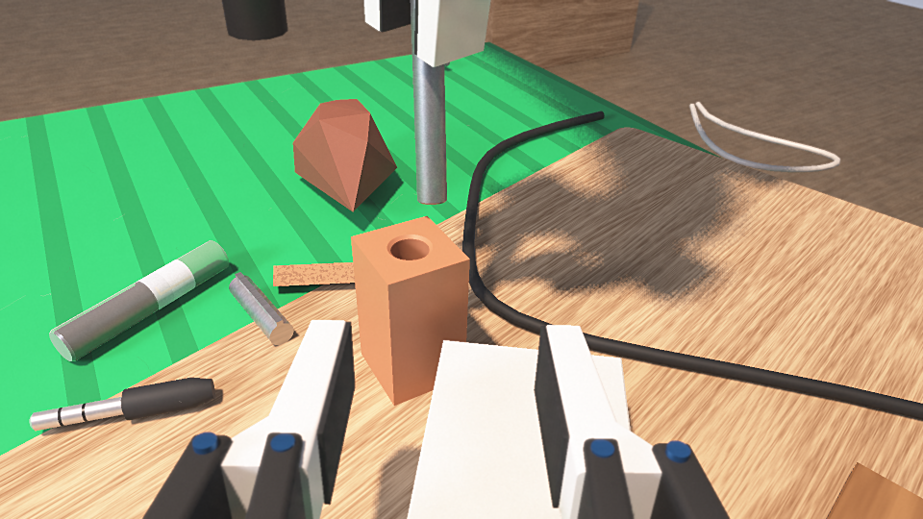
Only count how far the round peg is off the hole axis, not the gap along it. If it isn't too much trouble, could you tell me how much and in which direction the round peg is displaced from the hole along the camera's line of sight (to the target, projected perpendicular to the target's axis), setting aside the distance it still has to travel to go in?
20 mm away from the camera

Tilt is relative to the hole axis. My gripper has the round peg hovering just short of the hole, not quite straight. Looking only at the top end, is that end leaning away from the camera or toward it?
Away from the camera.

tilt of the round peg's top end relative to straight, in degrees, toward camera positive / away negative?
-17°

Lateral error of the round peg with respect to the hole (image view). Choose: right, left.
Right

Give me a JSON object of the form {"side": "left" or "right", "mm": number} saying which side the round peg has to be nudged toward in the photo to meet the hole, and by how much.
{"side": "left", "mm": 8}

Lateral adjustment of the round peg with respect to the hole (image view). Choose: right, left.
Left
